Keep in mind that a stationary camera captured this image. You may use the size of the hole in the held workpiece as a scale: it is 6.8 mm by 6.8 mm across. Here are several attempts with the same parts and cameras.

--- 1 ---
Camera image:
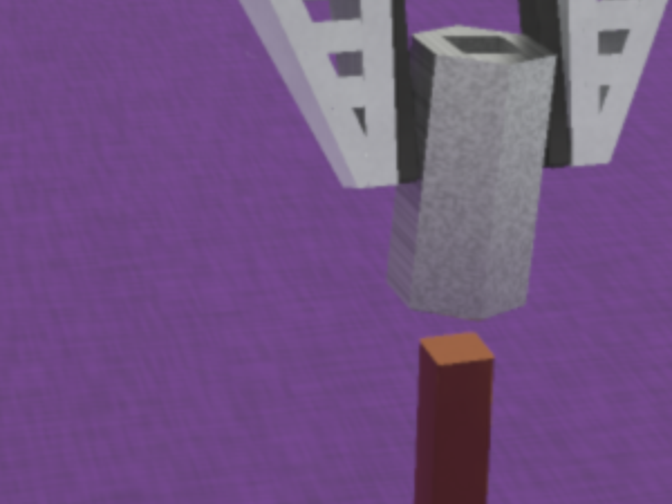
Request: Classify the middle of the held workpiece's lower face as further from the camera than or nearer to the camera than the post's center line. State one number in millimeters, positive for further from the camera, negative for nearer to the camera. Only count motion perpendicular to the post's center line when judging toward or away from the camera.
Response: -4
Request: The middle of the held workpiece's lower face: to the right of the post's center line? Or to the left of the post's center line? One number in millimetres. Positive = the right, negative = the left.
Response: 0
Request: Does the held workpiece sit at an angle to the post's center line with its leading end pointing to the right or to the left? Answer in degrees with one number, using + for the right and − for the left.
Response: -3.8
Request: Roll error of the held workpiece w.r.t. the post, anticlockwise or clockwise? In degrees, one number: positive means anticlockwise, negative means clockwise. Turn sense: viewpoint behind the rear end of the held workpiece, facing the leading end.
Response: 0.0
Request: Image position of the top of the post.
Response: (456, 348)

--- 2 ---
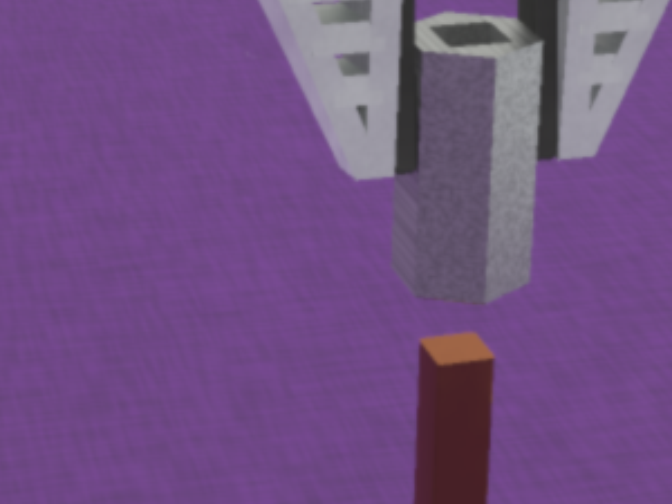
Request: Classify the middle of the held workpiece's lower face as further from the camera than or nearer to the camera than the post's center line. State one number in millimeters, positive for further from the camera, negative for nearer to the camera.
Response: 0
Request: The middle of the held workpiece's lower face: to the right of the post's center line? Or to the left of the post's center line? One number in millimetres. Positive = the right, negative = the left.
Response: 0
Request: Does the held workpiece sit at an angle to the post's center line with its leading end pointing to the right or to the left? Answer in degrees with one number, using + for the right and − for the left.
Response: 0.0
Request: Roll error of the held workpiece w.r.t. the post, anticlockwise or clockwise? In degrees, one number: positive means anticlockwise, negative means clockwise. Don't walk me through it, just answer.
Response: 0.0
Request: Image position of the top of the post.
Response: (456, 348)

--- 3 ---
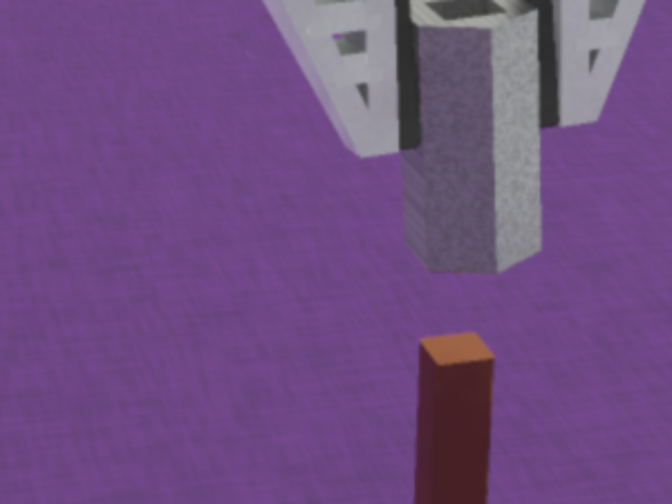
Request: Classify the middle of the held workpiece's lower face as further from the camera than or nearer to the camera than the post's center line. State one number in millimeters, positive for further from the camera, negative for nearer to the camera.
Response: 3
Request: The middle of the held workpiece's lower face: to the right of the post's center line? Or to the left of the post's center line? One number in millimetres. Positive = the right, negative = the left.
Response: 1
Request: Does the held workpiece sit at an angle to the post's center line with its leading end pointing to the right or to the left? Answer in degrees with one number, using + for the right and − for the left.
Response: 3.8
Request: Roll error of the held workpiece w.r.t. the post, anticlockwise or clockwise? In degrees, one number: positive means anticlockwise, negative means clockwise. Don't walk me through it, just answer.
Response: 0.0
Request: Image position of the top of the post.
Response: (456, 348)

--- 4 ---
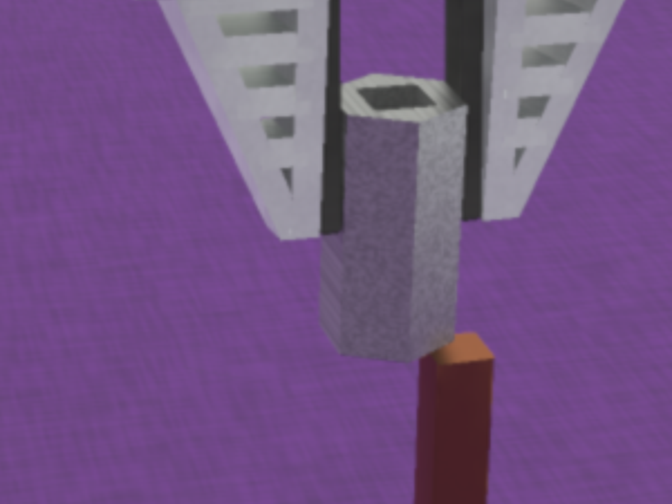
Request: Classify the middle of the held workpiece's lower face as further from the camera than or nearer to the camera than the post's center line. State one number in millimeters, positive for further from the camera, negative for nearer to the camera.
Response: 1
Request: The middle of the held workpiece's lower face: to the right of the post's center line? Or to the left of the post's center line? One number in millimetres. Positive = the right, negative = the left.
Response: -7
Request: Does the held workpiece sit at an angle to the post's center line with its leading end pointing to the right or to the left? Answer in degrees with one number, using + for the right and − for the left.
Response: -0.6
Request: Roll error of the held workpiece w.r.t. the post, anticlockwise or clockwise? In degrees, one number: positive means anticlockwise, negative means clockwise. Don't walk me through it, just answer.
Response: 0.0
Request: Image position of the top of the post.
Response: (456, 348)

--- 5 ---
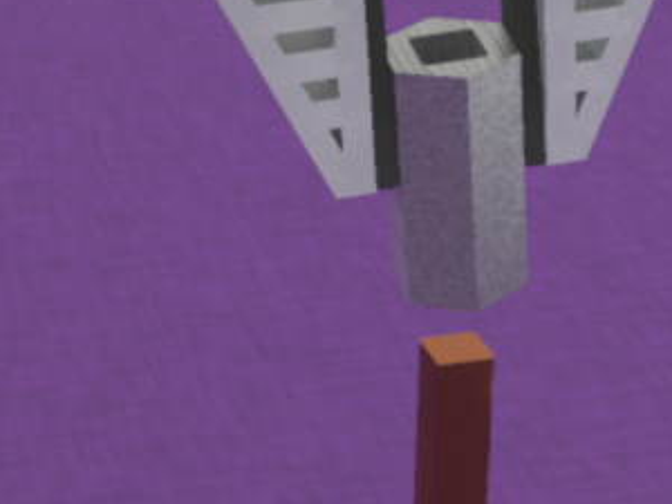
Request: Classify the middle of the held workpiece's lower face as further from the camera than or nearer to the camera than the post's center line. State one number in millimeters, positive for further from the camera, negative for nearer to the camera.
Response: 0
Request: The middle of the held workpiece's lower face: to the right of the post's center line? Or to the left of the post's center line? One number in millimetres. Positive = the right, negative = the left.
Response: 0
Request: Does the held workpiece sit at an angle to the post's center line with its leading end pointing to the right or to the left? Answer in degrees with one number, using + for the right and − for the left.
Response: 4.6
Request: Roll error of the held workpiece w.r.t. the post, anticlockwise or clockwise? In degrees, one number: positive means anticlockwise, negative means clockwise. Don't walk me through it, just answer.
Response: -5.3
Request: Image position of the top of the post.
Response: (456, 348)

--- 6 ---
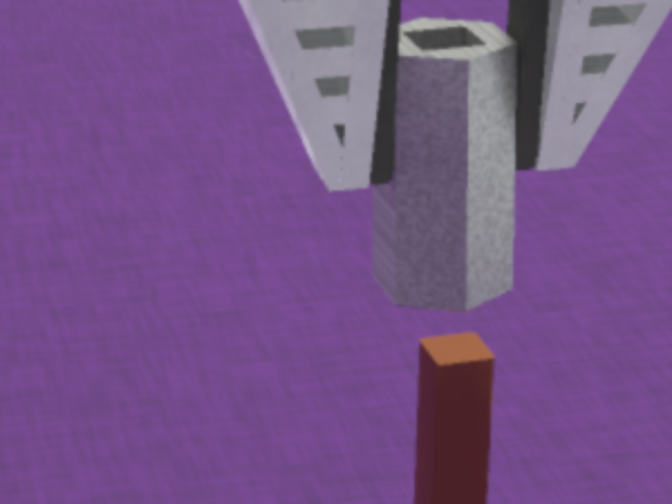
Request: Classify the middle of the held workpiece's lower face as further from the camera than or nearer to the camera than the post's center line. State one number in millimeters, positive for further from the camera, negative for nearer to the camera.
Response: -2
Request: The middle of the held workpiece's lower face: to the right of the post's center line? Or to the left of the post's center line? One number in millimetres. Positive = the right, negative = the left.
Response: -2
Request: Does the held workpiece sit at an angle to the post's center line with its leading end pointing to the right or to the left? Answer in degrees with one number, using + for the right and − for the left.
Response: 1.8
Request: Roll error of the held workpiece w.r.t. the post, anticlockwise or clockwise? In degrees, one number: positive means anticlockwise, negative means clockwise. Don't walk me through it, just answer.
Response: -0.7
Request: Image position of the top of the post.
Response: (456, 348)
